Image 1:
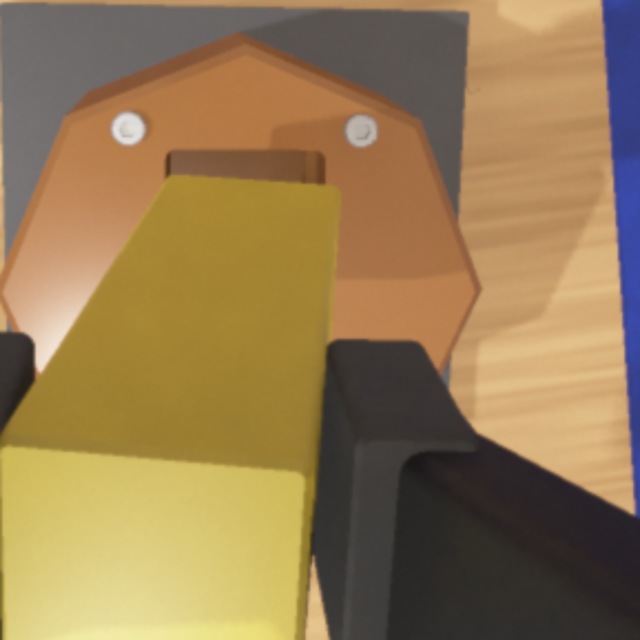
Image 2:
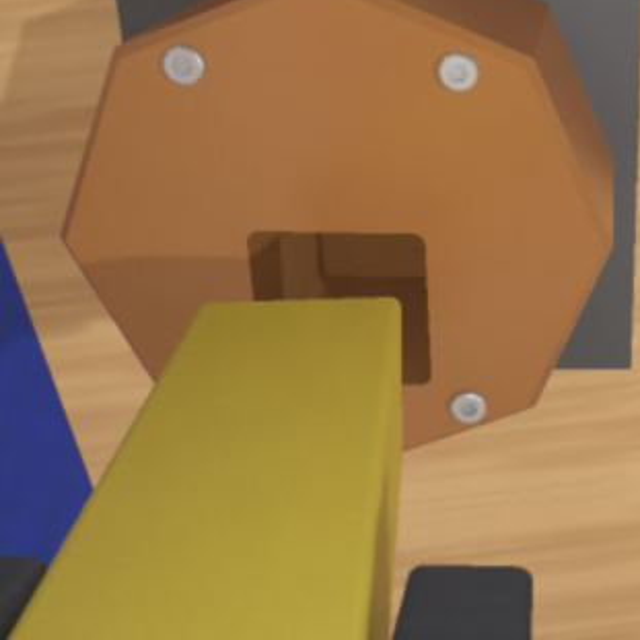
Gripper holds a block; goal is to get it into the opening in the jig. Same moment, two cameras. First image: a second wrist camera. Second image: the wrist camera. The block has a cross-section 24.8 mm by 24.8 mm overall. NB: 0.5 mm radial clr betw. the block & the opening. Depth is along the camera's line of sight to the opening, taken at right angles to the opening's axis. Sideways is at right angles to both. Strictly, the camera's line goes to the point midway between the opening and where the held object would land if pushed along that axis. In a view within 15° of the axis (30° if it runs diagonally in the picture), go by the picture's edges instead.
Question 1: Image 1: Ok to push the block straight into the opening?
Not yet. Swing the block's rear end 9° right and 6° toward the top of the picture, pivoting on its tip. Then push it straight in.
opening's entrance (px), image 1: (244, 228)
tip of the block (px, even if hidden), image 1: (250, 261)
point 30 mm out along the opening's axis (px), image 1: (255, 278)
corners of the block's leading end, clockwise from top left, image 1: (171, 177), (336, 189), (326, 341), (168, 329)
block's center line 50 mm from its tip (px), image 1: (195, 437)
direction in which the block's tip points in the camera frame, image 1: [0.09, -0.28, 0.96]
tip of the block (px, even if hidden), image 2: (304, 386)
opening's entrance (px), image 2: (341, 310)
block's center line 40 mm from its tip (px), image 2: (248, 588)
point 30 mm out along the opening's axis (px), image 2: (280, 433)
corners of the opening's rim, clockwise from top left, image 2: (245, 230), (425, 233), (431, 385), (262, 383)
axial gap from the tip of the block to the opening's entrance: 20.2 mm
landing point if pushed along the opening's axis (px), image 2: (342, 309)
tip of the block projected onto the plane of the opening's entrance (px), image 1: (243, 228)
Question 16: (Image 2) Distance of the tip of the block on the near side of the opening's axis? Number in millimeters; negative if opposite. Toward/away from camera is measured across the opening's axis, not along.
0.2
